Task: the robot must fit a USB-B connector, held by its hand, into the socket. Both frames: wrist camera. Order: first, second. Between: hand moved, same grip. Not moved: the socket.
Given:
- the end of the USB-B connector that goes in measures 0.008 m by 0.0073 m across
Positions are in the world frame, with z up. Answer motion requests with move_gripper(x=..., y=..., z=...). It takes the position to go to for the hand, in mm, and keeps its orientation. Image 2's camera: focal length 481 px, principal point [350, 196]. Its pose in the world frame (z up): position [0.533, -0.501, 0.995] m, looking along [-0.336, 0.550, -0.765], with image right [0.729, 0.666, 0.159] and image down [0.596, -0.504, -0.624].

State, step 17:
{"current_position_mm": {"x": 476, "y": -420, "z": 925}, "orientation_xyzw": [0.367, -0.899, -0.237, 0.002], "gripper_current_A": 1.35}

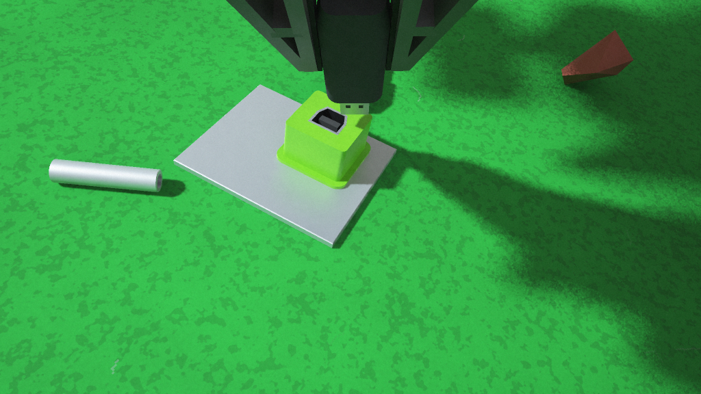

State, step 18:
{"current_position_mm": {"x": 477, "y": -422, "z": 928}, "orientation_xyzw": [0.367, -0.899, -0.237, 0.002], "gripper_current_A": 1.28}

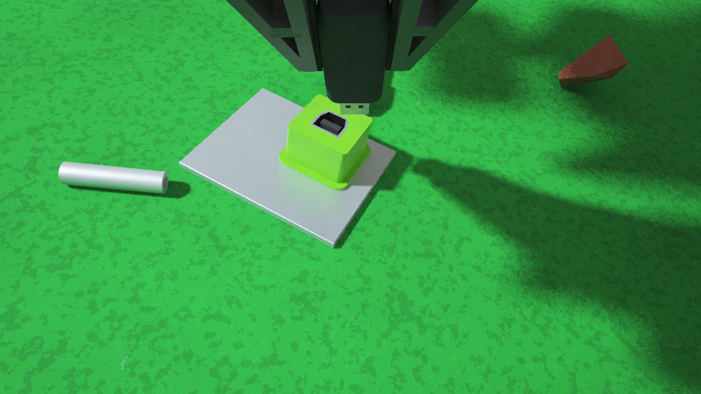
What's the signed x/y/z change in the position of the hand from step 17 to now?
{"x": 1, "y": -2, "z": 3}

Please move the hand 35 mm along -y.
move_gripper(x=477, y=-457, z=928)

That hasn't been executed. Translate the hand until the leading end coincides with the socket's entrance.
move_gripper(x=472, y=-425, z=918)
